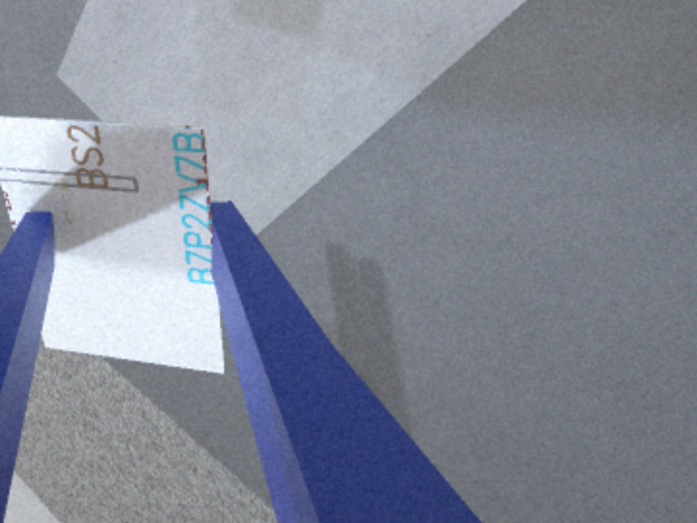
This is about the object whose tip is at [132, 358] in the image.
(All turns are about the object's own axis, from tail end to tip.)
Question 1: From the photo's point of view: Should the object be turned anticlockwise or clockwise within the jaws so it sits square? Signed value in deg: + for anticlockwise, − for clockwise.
16

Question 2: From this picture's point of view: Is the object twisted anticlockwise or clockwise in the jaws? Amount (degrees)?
16° clockwise

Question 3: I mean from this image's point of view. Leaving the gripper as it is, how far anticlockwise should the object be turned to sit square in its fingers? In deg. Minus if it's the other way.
16

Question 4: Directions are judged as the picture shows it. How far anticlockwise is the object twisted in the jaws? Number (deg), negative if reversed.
-16
